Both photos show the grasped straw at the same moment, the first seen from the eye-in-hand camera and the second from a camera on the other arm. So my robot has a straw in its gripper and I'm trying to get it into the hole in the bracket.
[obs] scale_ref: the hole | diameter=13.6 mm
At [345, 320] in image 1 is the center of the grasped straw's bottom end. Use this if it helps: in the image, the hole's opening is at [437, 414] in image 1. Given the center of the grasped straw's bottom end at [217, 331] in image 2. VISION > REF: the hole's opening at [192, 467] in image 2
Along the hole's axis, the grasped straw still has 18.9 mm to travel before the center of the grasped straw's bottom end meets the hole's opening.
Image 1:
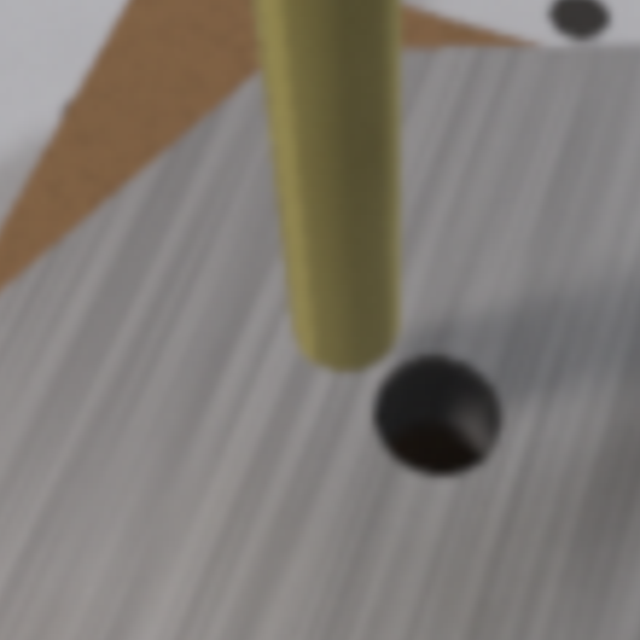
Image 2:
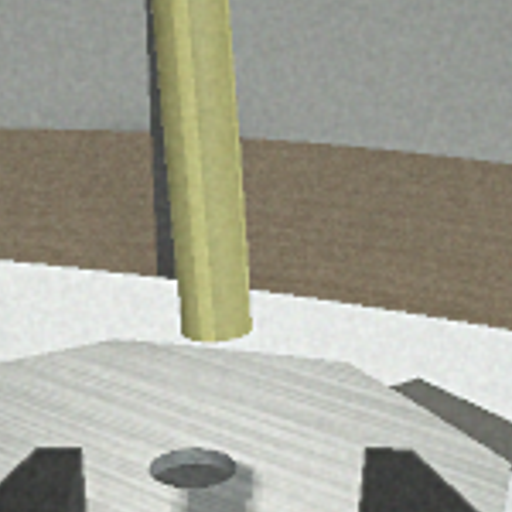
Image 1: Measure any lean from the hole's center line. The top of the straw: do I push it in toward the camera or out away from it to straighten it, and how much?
Out away from the camera, 4 degrees
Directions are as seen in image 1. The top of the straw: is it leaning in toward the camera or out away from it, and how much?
In toward the camera, 4 degrees
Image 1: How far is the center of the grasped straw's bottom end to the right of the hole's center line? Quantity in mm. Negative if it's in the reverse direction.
-10
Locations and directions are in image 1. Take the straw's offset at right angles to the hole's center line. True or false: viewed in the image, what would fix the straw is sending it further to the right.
True
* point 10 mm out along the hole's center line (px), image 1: [440, 372]
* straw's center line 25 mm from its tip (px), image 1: [338, 203]
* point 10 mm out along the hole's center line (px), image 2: [190, 407]
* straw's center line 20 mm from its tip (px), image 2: [206, 202]
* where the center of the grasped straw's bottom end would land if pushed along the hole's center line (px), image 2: [219, 442]
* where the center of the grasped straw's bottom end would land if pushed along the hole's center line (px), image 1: [346, 403]
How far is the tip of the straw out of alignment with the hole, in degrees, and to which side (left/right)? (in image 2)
3 degrees, right
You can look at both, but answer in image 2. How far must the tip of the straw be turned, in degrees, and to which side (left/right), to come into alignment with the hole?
3 degrees, left
